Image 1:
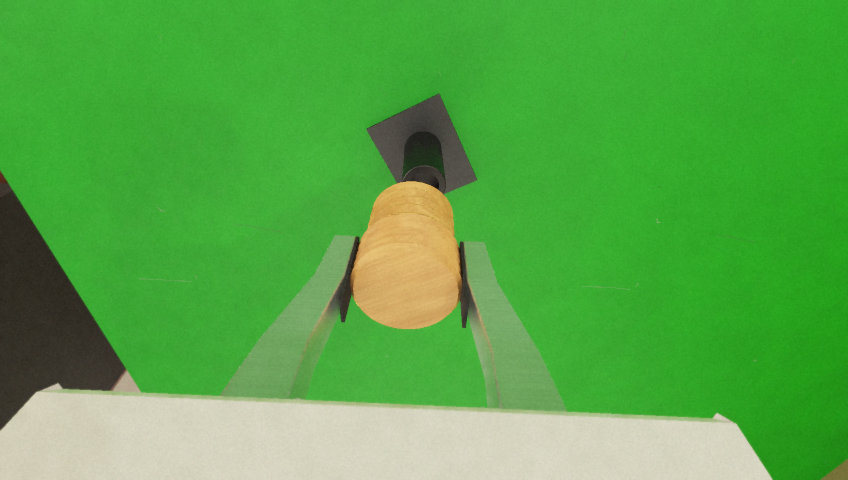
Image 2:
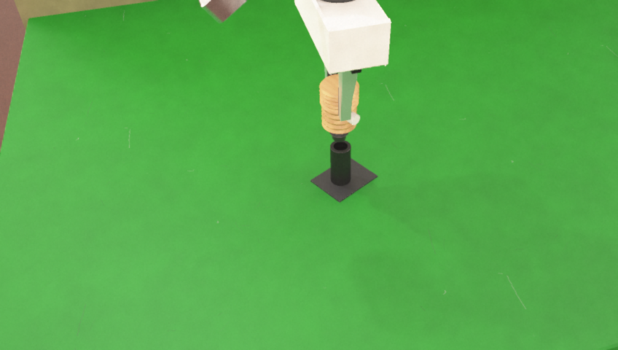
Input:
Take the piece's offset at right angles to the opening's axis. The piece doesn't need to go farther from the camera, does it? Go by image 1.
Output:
Yes, it does.
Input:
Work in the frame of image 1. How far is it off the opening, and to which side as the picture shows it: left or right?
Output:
4.7 mm to the left
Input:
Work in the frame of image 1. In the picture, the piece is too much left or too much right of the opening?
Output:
Too much left
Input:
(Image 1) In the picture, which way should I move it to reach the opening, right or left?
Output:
right
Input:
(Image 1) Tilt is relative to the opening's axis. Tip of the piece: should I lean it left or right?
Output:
Left.
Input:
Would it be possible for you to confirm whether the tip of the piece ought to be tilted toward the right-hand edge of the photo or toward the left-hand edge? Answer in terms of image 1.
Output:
It ought to be tilted toward the left-hand edge.
